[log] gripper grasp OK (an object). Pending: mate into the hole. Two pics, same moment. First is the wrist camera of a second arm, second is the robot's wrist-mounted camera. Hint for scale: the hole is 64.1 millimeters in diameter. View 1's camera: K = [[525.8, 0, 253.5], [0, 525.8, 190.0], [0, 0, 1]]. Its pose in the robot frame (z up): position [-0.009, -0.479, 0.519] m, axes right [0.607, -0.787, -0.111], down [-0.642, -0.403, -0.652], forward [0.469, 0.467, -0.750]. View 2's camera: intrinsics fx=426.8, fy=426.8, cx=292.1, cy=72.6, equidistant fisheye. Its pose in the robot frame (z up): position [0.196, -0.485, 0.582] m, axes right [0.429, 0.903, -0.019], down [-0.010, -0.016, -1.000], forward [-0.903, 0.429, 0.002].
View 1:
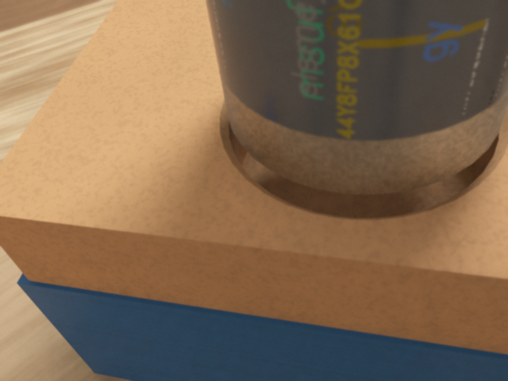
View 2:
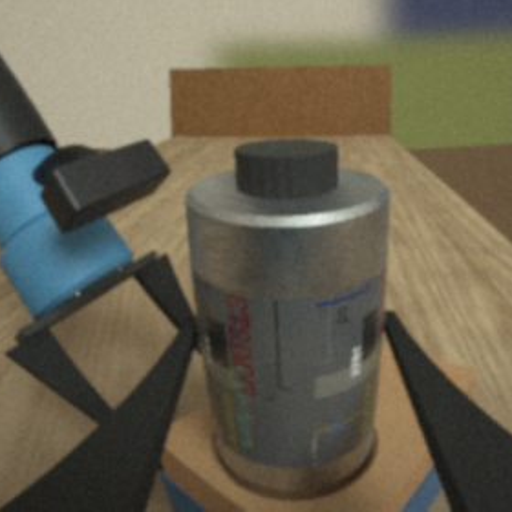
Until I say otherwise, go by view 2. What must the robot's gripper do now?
It's lined up and straight, so push it straight in.
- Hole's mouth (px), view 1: (358, 108)
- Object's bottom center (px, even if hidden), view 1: (359, 99)
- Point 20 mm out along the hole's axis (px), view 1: (362, 35)
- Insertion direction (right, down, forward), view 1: [0.11, 0.65, 0.75]
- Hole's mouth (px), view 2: (294, 439)
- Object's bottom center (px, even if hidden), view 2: (294, 435)
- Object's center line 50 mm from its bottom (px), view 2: (291, 346)
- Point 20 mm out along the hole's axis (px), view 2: (293, 408)
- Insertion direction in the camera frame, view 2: [0.02, 1.00, 0.00]
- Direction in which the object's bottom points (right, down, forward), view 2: [0.02, 1.00, 0.00]
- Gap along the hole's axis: 3 mm
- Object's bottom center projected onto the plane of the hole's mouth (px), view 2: (294, 439)
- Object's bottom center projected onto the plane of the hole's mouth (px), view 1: (359, 108)
